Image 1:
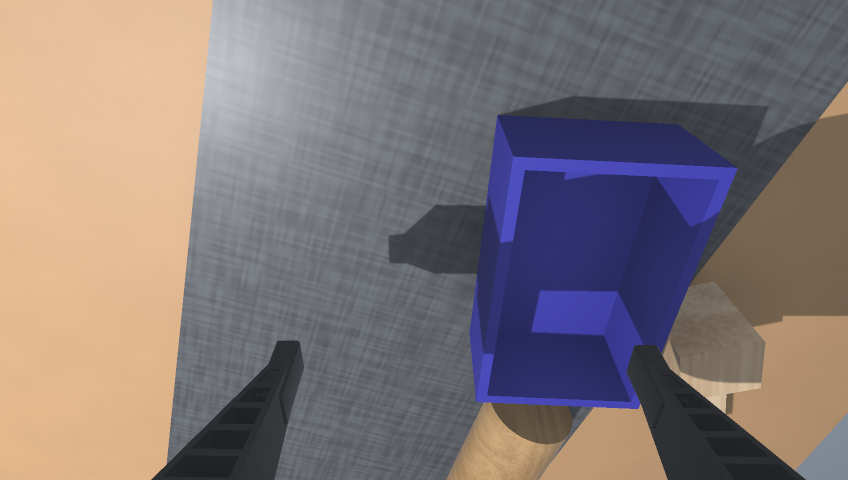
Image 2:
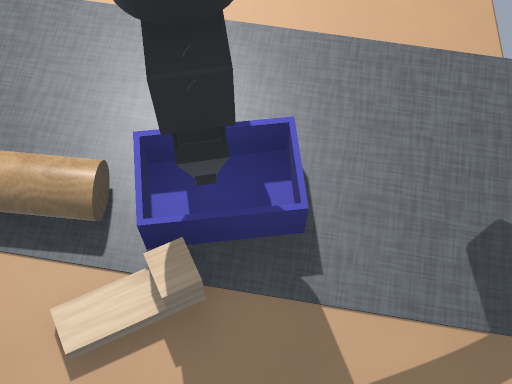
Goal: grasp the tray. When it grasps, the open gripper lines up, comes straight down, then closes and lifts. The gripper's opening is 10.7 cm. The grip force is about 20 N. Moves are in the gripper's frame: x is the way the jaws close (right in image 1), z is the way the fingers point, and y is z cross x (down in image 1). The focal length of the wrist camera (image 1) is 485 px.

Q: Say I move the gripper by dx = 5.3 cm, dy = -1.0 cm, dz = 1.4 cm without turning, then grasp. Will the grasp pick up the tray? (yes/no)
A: no
